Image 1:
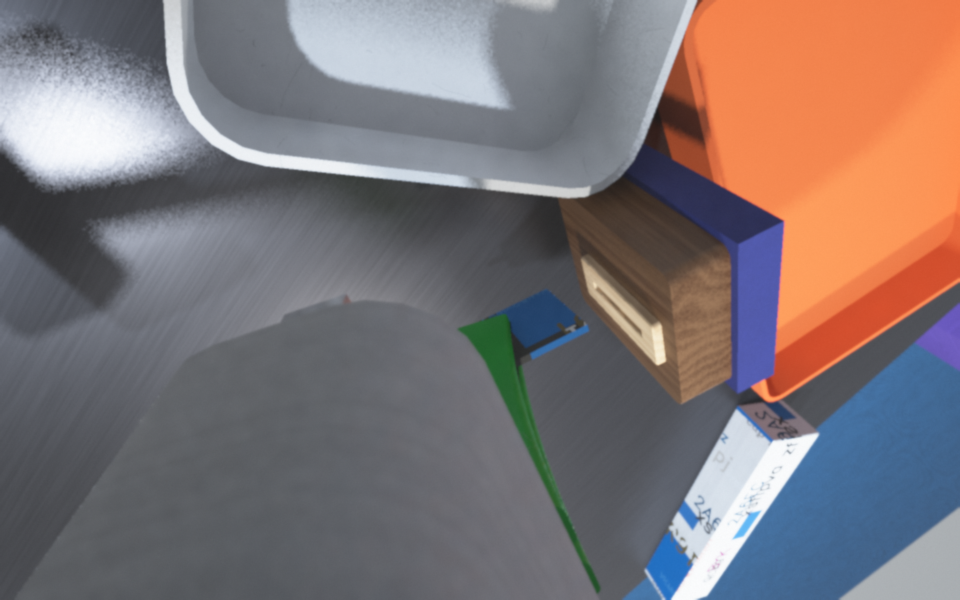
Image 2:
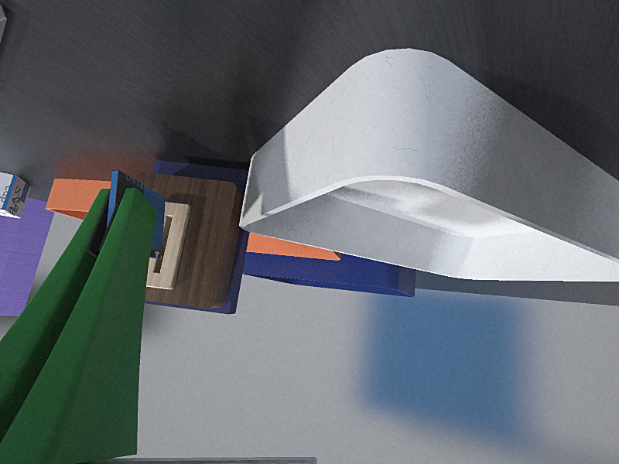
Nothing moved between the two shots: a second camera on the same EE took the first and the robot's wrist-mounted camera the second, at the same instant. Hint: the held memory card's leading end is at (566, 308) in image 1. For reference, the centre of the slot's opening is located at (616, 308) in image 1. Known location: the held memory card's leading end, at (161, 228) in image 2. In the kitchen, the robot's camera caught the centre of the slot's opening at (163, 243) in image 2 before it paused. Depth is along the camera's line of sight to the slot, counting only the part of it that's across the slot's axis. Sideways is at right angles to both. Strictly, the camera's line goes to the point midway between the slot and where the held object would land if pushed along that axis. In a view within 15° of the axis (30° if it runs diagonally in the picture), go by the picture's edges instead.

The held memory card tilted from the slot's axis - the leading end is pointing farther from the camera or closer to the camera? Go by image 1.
Farther
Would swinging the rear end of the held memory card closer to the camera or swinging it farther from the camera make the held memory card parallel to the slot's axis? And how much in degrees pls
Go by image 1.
Farther, 4°
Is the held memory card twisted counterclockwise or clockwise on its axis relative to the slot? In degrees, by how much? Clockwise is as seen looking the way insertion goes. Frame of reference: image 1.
Counterclockwise, 8°
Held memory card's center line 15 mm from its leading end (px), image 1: (519, 331)
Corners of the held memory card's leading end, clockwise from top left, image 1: (546, 288), (587, 324), (589, 330), (548, 294)
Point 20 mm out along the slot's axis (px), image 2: (136, 234)
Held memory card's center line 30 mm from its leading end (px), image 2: (115, 210)
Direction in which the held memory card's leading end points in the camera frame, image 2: [-0.03, 0.17, 0.98]
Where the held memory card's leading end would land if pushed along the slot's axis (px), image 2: (175, 234)
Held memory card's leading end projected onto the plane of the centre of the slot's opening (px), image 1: (605, 288)
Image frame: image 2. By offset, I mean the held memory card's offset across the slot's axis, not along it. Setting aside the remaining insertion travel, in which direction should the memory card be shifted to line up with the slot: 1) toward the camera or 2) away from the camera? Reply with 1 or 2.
2
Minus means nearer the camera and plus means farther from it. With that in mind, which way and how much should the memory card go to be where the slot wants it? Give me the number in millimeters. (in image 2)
+3 mm
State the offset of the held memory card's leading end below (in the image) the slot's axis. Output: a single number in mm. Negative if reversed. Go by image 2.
-5
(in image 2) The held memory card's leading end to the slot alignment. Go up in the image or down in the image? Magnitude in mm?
Down, 5 mm
